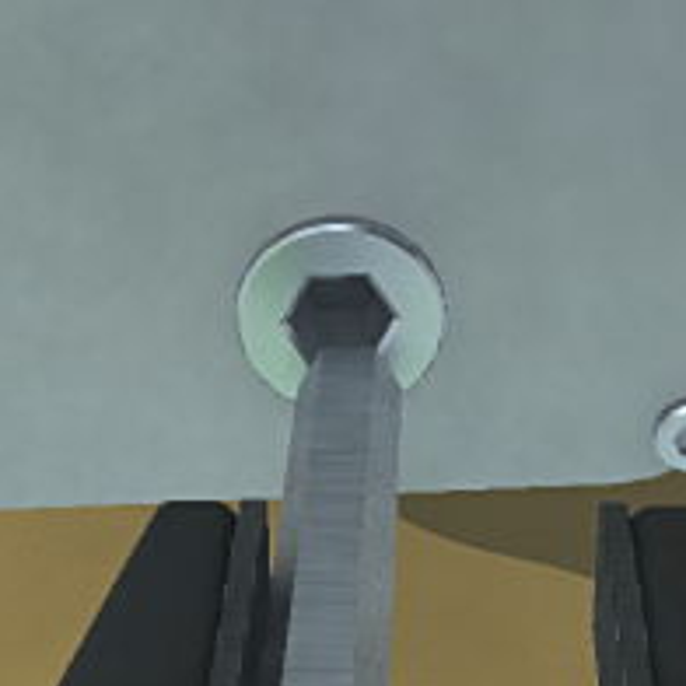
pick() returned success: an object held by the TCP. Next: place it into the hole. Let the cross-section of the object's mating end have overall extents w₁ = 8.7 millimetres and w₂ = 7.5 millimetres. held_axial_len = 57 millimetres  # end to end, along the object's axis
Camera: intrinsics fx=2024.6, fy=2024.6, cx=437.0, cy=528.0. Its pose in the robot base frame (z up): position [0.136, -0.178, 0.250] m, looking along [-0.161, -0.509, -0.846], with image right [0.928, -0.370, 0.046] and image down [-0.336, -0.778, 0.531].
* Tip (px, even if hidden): (350, 384)
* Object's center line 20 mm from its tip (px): (339, 504)
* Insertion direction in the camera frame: [-0.05, -0.53, 0.85]
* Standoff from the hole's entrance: 2 mm
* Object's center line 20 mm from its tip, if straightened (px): (352, 510)
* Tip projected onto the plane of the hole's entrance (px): (350, 375)
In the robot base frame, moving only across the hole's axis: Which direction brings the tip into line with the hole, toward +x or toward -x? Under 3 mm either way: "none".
none
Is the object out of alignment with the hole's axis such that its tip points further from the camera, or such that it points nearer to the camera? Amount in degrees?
1° further
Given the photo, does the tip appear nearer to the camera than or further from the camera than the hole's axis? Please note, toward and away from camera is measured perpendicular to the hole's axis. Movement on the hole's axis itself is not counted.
Further
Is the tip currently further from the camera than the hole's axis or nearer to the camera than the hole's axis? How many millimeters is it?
5 mm further
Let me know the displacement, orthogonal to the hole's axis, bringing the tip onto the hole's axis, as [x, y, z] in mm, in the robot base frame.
[1.2, 4.8, 0.0]
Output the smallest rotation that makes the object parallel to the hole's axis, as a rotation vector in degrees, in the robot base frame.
[2, 2, 0]
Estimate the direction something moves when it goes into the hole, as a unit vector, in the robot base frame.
[0.00, 0.00, -1.00]
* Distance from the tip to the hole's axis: 5 mm
